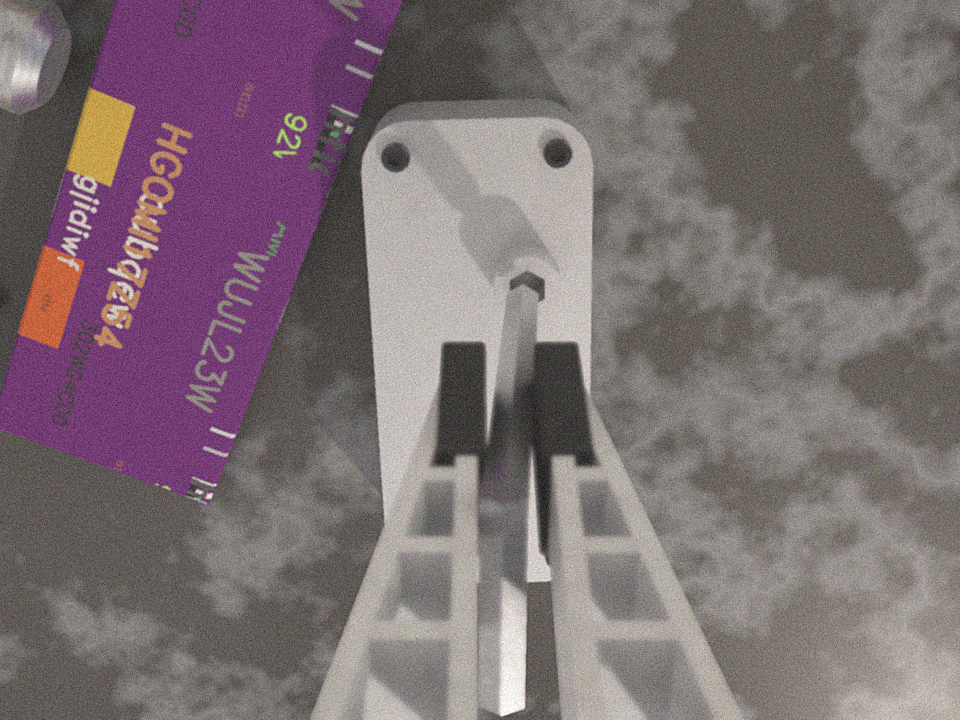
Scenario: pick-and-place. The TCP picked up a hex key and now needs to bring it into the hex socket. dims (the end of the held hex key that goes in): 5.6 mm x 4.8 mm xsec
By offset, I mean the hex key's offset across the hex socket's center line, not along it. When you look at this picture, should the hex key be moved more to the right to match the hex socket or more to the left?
right
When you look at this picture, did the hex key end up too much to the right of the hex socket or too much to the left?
left
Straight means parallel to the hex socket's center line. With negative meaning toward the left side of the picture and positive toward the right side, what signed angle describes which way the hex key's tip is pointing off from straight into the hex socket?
+3.7°
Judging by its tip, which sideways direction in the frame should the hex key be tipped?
Left
